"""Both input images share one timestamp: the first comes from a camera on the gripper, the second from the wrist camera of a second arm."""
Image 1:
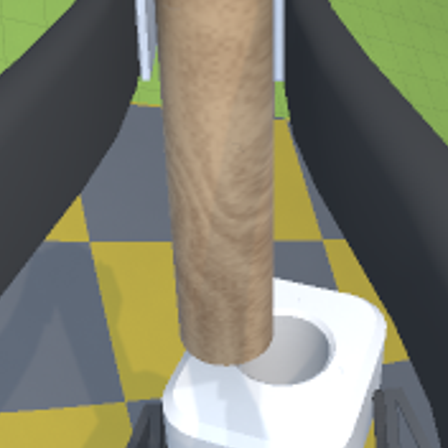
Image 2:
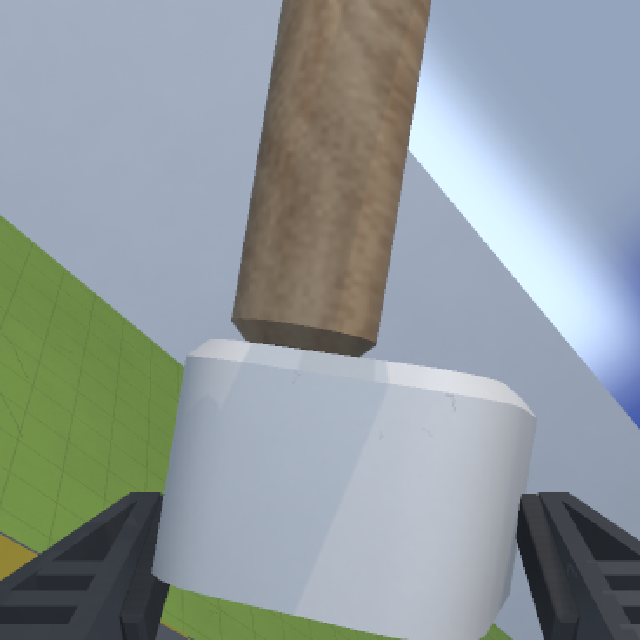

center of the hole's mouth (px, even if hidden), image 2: [384, 375]
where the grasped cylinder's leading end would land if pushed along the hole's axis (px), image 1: [227, 343]
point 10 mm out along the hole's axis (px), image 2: [400, 279]
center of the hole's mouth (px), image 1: [281, 345]
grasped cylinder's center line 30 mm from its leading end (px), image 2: [347, 65]
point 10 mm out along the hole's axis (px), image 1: [282, 303]
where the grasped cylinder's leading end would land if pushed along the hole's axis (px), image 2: [299, 361]

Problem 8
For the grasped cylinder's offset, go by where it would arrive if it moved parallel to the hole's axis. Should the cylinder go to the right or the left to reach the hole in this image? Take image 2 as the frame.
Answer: The right

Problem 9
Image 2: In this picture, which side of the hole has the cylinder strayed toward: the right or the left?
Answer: It has strayed toward the left.
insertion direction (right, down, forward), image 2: [-0.16, 0.99, 0.00]
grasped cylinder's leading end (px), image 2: [301, 352]
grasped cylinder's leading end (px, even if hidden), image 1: [227, 339]
